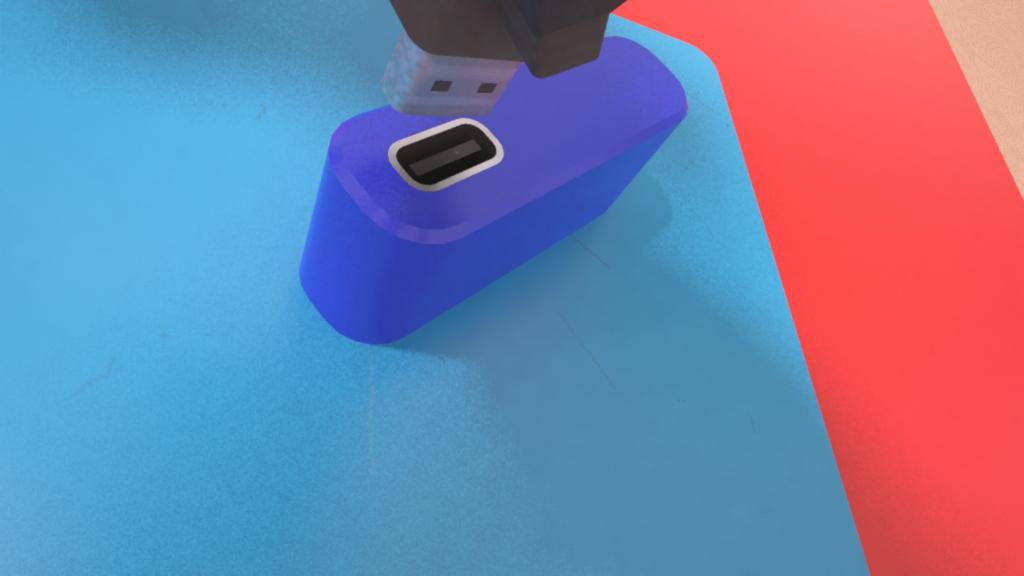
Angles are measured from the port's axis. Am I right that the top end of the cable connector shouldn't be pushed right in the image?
Yes
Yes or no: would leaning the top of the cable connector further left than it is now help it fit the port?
yes
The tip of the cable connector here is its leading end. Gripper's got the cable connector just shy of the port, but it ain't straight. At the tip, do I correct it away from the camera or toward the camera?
Away
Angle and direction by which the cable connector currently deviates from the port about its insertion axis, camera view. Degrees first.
16° clockwise
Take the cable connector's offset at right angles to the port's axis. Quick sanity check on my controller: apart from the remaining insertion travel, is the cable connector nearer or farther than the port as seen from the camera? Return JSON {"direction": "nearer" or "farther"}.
{"direction": "farther"}
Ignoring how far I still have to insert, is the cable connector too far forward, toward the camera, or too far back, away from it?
It's too far back.
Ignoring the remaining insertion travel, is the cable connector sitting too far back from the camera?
Yes.
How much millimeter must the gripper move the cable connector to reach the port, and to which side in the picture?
4.2 mm to the right
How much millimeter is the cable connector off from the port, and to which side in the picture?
4.2 mm to the left
